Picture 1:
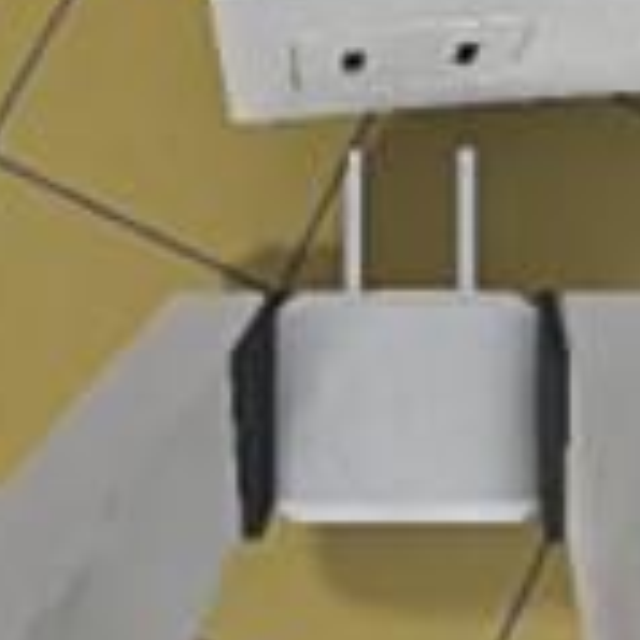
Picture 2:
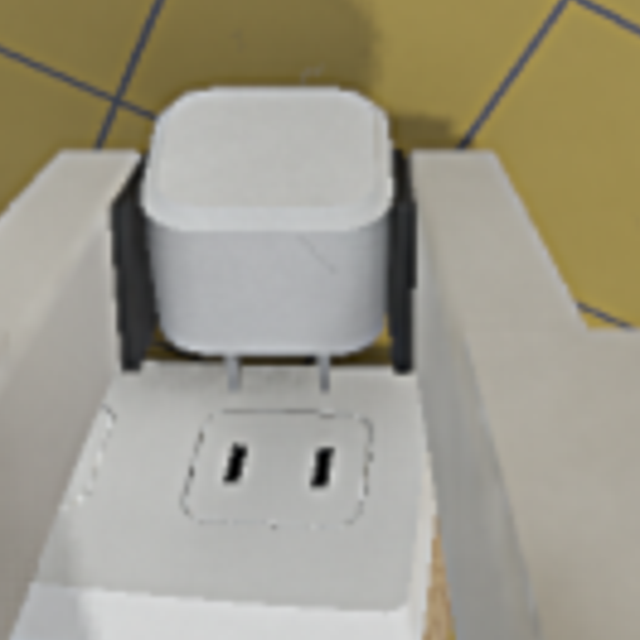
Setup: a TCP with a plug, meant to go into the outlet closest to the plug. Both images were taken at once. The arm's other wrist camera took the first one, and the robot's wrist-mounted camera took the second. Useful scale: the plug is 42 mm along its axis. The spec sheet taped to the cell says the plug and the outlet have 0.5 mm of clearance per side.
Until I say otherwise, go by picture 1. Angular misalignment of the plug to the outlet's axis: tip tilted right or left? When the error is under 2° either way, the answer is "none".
Right

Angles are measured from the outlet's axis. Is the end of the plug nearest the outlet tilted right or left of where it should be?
right

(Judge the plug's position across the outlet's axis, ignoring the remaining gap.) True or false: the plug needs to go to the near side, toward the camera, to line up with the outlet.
True

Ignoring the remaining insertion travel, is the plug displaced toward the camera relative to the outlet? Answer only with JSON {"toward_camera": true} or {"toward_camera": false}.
{"toward_camera": false}

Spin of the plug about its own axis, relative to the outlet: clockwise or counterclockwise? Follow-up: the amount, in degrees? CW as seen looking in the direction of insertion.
8° counterclockwise

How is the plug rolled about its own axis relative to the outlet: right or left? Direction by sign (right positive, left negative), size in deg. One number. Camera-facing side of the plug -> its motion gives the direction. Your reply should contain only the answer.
-8

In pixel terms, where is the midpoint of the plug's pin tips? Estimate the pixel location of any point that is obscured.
(411, 155)

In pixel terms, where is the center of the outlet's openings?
(410, 57)

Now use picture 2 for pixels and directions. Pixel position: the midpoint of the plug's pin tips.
(279, 377)

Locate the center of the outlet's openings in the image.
(278, 465)

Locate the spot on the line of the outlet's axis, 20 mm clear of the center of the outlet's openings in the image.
(254, 374)

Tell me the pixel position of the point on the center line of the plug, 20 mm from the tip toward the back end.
(274, 277)

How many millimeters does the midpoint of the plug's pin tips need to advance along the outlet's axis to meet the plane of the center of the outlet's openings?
8.9 mm

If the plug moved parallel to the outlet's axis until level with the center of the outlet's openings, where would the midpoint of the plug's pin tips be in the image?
(289, 416)

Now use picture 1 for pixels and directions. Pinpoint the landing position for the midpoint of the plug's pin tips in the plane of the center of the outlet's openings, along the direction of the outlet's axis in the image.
(403, 83)

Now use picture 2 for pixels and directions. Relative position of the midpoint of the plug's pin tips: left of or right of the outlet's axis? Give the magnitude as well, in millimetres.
3.2 mm right

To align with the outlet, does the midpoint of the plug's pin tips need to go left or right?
Left
